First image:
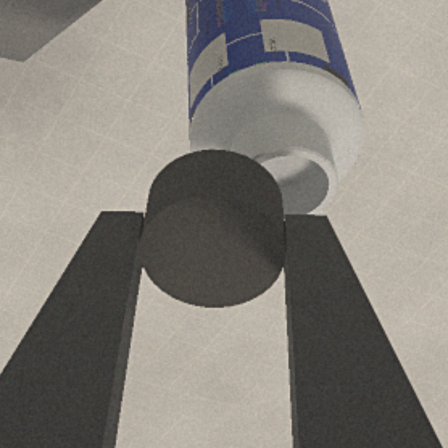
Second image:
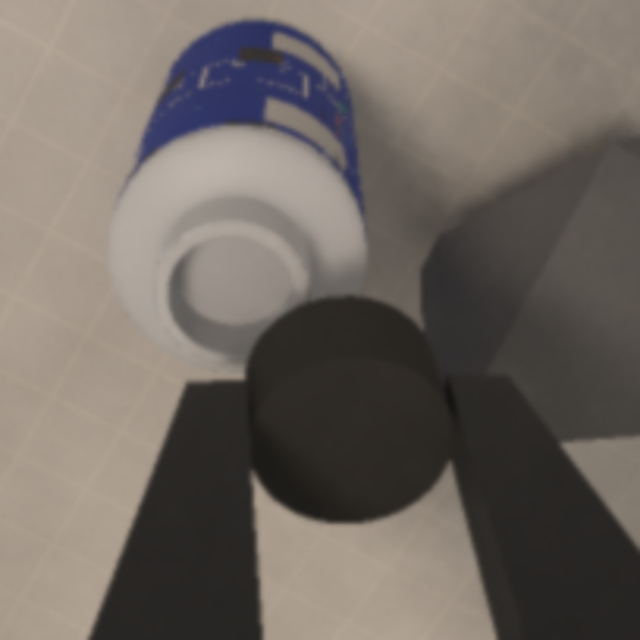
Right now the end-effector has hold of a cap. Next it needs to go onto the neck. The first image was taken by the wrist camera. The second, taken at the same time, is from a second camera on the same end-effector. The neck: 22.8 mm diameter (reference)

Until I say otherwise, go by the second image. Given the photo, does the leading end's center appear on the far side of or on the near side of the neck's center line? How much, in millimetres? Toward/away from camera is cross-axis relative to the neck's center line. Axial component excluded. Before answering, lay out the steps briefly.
The second image: leading end at (339,377), neck at (231,296)
The first image: leading end at (215,205), neck at (285,188)
Let g be the gap along the axis, d the offset away from the second image's camera, and s the offset to the right in the second image
s ≈ 15.8 mm
In the second image it looks 9.2 mm out along the axis: 0.38 g + 0.92 d - 0.09 s = 9.2
In the first image it looks 1.0 mm out along the axis: 0.68 g - 0.72 d - 0.14 s = 1.0
Solving: g = 11.8 mm, d = 6.7 mm
Final answer: 6.7 mm to the far side
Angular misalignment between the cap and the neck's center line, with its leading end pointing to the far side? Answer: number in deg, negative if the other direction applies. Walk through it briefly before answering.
If it were straight, the cap would be seen about 26° from end-on
It's seen about 34° from end-on
Its tail end leans 34 - 26 = 8° to the far side, so its leading end points to the near side
Final answer: -8
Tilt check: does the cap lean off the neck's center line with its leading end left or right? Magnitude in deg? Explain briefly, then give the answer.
Leading end at (339,377)
10 mm back along its center line: (346,419)
If it were straight, that would be at (341,410)
The difference has a component of 6.1 px right
At about 7.59 px/mm, that's 6.1 / 7.59 = 0.8 mm
Its tail end leans asin(0.8 / 10) = 5° that way, so its leading end points left
Final answer: 5° left
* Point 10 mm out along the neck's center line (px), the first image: (291,221)
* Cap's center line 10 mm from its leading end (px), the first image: (213,236)
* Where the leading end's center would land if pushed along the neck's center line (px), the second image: (338,342)
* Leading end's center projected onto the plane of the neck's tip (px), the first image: (212,166)
